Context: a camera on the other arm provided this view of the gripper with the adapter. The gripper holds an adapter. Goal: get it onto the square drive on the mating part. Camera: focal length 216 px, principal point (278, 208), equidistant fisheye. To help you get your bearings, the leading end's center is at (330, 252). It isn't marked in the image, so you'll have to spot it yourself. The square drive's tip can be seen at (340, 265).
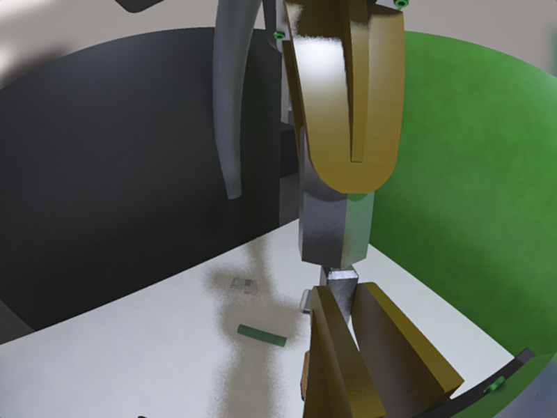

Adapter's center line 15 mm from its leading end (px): (334, 211)
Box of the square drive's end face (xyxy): [324, 258, 356, 273]
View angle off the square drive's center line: 61°
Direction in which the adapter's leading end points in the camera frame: [0.00, 0.97, 0.24]
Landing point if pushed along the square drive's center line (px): (328, 270)

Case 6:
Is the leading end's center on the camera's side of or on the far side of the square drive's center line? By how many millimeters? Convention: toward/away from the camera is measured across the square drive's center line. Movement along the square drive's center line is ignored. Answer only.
5.2 mm to the camera's side

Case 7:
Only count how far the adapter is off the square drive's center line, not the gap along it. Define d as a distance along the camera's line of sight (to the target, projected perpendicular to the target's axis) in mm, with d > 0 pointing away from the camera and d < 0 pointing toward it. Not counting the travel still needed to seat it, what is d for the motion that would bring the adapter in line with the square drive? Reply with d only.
5.2

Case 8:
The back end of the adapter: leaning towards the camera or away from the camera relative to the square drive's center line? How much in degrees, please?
1° away

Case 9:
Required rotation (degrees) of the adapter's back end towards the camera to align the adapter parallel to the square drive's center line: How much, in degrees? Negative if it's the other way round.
1

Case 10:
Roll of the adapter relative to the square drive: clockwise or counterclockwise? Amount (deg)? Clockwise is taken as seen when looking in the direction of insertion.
0°
